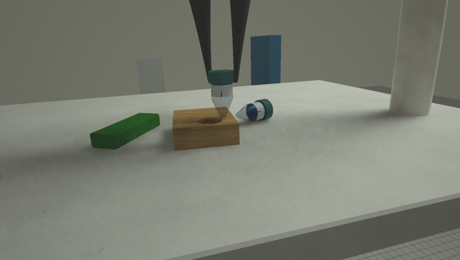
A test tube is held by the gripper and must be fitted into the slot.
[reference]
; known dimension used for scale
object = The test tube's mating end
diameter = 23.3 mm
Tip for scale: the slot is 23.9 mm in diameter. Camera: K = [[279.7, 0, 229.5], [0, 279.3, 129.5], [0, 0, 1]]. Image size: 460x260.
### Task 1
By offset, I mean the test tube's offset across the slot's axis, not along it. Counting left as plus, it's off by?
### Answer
-14 mm
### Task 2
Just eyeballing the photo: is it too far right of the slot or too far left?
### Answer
It's too far right.
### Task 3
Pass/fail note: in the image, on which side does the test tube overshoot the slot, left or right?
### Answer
Right
